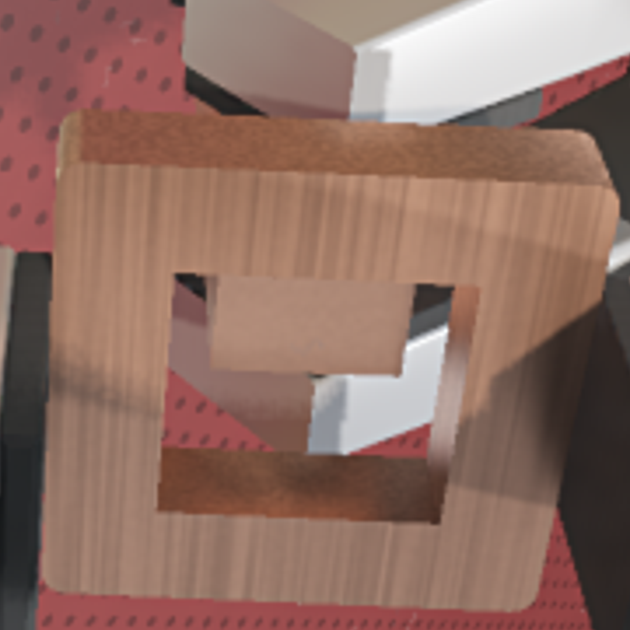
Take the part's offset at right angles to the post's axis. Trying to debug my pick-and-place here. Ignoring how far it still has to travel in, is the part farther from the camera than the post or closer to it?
Farther
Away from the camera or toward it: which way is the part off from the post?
away
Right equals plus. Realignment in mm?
1.2 mm
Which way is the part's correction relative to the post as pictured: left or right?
Right
